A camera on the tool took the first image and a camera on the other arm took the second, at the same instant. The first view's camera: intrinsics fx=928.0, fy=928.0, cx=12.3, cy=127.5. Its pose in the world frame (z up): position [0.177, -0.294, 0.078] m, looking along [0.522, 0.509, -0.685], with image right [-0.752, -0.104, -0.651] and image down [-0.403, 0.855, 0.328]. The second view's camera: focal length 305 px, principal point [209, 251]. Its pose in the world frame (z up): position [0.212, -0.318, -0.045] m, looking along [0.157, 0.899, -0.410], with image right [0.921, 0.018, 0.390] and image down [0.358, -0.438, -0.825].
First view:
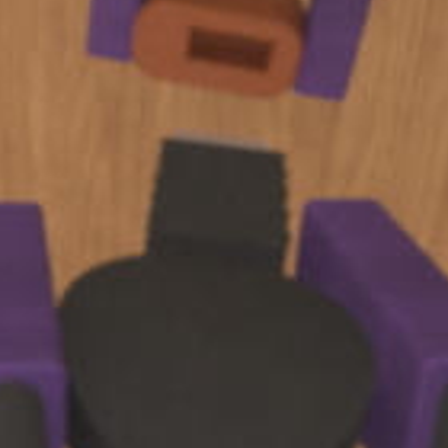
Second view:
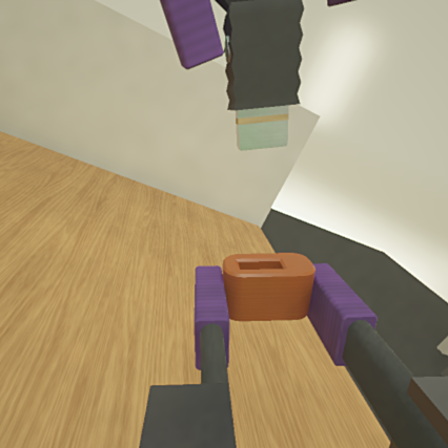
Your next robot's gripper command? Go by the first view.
Swing the held fitting's tail end 5° left, pivoting on its tip. Twist it 2° clockwise, as seen from its tail end. Move the held fitting 2.8 mm left and 1.4 mm farther from the camera. Then guide it straight in.
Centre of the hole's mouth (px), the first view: [229, 51]
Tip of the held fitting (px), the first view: [219, 148]
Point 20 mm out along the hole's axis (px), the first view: [217, 93]
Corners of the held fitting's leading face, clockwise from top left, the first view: [178, 129], [265, 140], [261, 166], [175, 155]
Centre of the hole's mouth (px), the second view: [260, 263]
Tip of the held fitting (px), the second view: [261, 147]
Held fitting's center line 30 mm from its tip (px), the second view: [260, 34]
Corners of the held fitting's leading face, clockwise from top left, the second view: [238, 148], [281, 144], [286, 146], [240, 150]
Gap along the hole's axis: 42.9 mm
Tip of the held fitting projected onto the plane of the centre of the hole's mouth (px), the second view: [253, 265]
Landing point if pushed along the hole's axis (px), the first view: [243, 49]
